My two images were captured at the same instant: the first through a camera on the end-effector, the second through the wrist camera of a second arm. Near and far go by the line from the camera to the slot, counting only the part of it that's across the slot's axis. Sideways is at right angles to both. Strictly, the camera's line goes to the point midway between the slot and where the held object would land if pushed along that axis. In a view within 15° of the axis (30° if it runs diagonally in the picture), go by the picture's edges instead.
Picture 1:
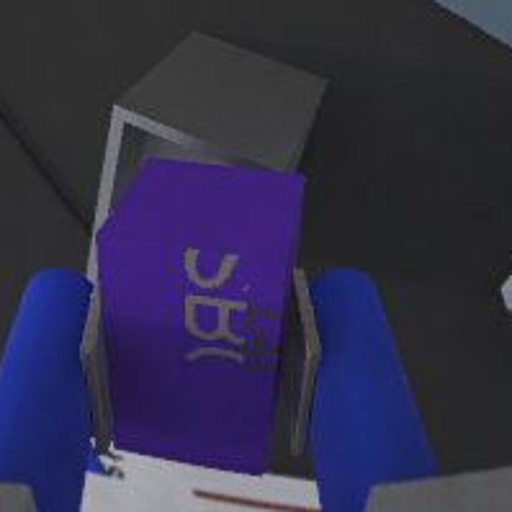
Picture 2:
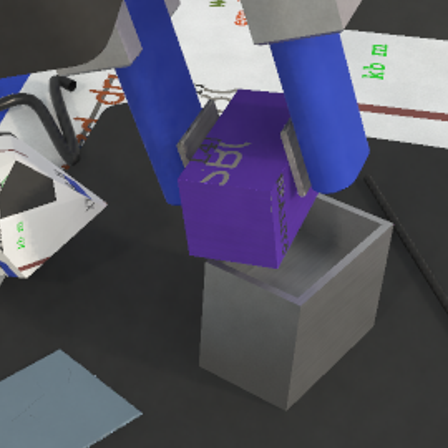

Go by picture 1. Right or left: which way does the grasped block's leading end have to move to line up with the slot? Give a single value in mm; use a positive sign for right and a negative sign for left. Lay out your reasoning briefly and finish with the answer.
Leading end at (221, 277), slot at (168, 243)
Gap along the axis ≈ 6.0 mm
Pushed straight in, it lands at (232, 257)
Its miss has a component of 61.7 px right
Scale that way ≈ 5.45 px/mm
Offset = 61.7 / 5.45 = 11.3 mm
Final answer: -11.3
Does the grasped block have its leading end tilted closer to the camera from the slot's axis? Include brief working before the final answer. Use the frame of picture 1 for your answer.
If it were straight, the grasped block would be seen about 45° from end-on
It's seen about 37° from end-on
Its rear end leans 45 - 37 = 8° closer to the camera, so its leading end points farther from the camera
Final answer: no
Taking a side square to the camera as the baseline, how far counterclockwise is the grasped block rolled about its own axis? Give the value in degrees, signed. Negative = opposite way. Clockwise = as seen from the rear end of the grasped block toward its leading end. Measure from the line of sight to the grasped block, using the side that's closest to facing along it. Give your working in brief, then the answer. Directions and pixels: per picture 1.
Across its leading end, its midline runs from (151, 267) to (293, 287)
Square to the camera, that would run from (153, 253) to (289, 300)
So it's rolled about 14° counterclockwise
Final answer: 14
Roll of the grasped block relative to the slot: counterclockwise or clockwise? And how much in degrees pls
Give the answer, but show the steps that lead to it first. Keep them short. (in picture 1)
Across its leading end, its midline runs from (151, 267) to (293, 287)
Matched to the slot, that would run from (153, 253) to (289, 301)
So it's rolled about 14° counterclockwise
Final answer: counterclockwise, 14°
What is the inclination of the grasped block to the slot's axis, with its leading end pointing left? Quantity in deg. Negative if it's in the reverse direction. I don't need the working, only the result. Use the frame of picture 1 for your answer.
5
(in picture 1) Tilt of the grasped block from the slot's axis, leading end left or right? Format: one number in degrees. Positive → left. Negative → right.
5
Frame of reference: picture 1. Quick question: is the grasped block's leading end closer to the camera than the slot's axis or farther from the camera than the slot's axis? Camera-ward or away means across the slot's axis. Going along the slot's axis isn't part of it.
closer
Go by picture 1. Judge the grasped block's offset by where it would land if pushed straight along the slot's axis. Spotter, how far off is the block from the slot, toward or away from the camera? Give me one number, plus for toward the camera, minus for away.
+5.4 mm
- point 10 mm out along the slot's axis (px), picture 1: (146, 276)
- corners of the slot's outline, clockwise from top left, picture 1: (124, 121), (264, 178), (206, 343), (94, 292)
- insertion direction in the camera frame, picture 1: [0.36, -0.42, 0.83]
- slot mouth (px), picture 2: (301, 242)
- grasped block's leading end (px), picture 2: (261, 213)
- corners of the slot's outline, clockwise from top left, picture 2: (217, 260), (305, 192), (382, 224), (297, 298)
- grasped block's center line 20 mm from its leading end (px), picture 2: (255, 152)
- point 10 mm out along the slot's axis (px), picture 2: (305, 211)
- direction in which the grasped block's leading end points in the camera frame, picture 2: [0.15, 0.68, 0.72]
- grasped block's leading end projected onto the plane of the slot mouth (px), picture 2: (259, 231)
